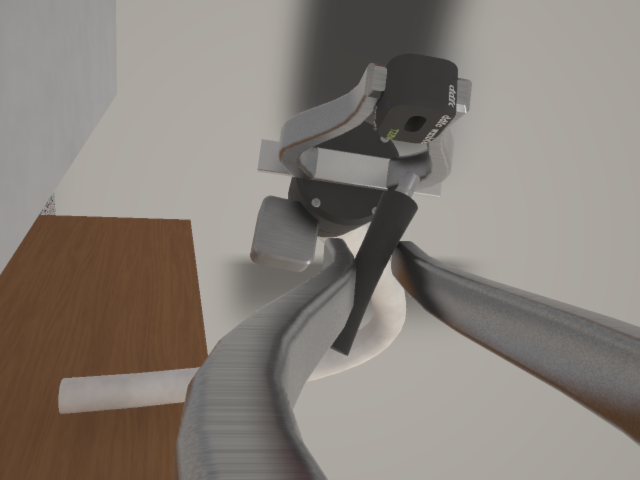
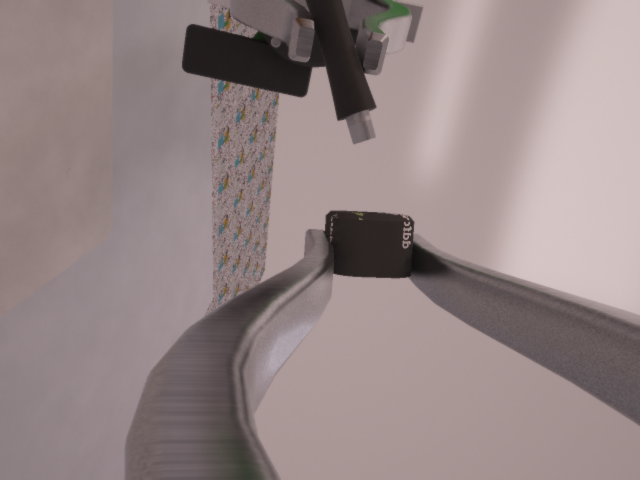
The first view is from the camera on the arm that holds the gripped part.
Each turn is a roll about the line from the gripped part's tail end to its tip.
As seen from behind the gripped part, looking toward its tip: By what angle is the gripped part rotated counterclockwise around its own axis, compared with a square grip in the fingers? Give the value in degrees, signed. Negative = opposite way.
8
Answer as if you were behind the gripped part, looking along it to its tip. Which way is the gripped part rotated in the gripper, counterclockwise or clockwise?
counterclockwise
